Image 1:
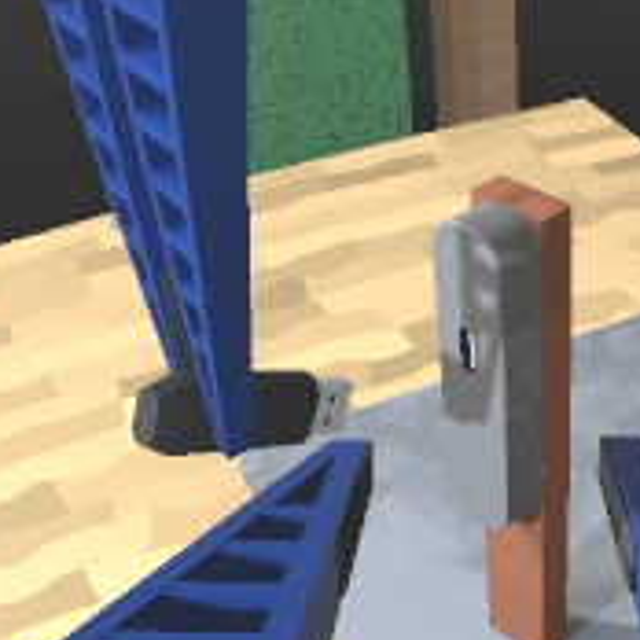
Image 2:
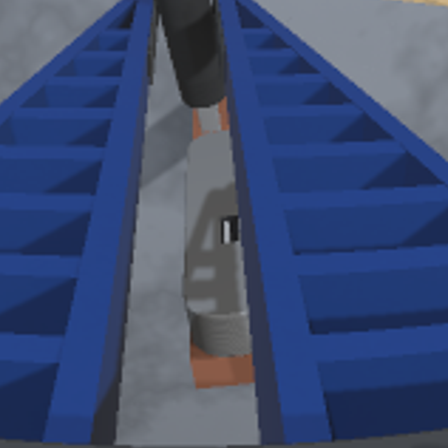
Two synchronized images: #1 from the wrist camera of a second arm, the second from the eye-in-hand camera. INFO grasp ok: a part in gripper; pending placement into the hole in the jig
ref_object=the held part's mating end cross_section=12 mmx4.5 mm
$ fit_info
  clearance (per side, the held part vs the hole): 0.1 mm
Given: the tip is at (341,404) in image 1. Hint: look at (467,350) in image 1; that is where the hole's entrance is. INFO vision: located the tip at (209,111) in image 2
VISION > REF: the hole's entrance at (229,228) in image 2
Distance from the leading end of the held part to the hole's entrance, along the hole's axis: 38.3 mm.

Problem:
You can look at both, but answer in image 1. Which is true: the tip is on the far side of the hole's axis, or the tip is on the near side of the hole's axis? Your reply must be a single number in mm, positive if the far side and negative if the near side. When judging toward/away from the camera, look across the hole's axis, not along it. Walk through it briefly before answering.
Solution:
Image 1: tip at (341,404), hole at (467,350)
Image 2: tip at (209,111), hole at (229,228)
Let g be the gap along the axis, d the offset away from image 1's camera, and s the offset downward in image 1
s ≈ -4.1 mm
In image 1 it looks 29.8 mm out along the axis: 0.83 g + 0.55 d = 29.8
In image 2 it looks -0.3 mm across the axis (right is positive): 0.76 d - 0.65 s = -0.3
Solving: g = 38.5 mm, d = -3.9 mm
=> -3.9
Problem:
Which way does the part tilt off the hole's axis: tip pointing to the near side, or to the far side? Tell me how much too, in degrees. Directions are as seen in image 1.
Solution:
far side, 19°
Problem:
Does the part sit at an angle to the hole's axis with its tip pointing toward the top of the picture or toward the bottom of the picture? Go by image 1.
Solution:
down
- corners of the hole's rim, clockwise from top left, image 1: (459,325), (473,333), (475,375), (461,367)
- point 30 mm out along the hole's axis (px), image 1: (372,407)
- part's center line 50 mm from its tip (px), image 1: (155,416)
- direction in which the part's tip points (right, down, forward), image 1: [0.68, -0.05, 0.73]
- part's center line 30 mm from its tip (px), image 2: (190,26)
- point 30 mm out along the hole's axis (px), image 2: (213,130)
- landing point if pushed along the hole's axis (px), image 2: (230,241)
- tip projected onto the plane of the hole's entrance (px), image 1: (466,331)
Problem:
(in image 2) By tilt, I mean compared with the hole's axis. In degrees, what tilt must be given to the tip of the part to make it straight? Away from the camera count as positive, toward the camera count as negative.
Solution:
-27°
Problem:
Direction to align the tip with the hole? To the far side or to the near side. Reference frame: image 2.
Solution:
far side
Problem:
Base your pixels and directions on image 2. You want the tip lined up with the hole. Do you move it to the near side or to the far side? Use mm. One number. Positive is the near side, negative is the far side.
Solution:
-5.6
